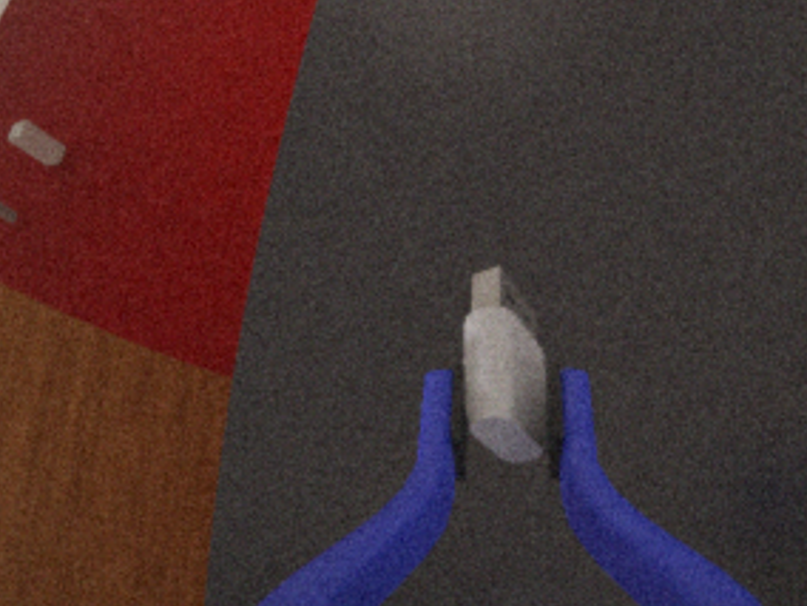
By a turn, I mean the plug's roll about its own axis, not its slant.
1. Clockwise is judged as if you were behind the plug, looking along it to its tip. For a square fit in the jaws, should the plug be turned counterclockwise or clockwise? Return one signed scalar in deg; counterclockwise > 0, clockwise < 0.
-26

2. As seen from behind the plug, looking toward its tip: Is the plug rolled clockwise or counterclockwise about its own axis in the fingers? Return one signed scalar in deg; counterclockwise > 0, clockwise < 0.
+26

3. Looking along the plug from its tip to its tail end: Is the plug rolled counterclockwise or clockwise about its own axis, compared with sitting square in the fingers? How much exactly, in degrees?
clockwise, 26°

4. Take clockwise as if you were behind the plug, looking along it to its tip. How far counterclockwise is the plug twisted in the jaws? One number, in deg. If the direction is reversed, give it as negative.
+26
